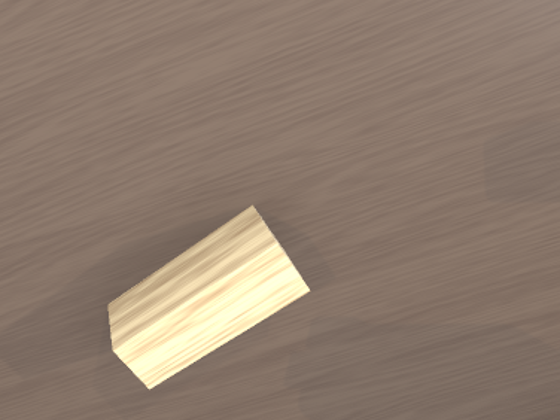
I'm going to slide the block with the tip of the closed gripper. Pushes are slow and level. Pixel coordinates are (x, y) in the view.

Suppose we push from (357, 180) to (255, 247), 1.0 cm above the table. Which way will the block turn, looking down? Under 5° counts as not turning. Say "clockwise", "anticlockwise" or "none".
none
